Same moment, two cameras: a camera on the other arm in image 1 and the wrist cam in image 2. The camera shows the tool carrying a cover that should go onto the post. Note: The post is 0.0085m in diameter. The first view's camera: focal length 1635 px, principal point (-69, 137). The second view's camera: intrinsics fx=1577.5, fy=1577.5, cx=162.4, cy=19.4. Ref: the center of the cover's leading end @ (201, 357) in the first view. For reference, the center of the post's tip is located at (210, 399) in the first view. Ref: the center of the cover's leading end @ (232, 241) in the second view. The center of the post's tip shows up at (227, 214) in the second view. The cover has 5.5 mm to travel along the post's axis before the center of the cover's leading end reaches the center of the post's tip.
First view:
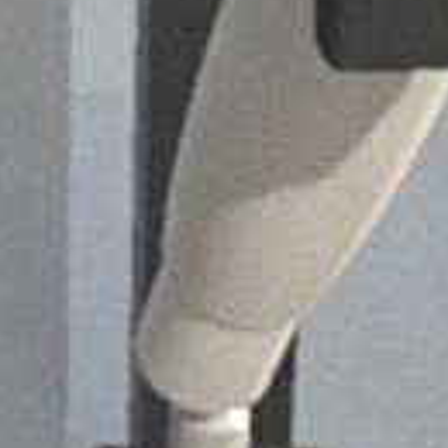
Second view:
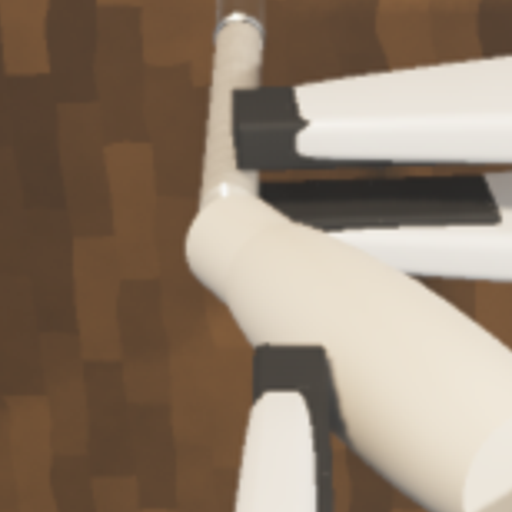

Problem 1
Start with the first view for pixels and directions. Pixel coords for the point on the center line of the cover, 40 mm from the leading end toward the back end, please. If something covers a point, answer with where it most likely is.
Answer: (312, 96)
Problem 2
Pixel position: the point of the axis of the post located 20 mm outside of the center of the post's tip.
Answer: (219, 230)
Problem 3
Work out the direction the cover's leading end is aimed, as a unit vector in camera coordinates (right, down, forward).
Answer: [-0.13, 0.68, 0.72]
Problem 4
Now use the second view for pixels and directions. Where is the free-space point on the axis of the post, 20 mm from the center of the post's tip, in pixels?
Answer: (223, 288)
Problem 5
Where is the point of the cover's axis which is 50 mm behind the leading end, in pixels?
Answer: (403, 378)
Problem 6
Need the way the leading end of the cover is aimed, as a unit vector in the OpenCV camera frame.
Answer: [-0.36, -0.19, 0.91]
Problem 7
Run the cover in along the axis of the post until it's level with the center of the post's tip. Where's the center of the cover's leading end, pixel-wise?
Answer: (233, 222)
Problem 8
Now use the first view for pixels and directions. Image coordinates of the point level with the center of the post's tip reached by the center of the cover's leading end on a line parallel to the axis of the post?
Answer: (199, 402)
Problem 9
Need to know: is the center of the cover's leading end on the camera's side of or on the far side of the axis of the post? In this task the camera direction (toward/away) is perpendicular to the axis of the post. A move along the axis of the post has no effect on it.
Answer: Camera's side
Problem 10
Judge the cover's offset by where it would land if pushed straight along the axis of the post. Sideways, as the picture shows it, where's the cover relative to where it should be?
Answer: Too far left
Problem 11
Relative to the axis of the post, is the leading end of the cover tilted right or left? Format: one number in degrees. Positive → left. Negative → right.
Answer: 12
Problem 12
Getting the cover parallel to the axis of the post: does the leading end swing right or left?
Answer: Right
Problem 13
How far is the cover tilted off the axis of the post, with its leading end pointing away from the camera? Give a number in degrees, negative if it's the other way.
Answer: 25
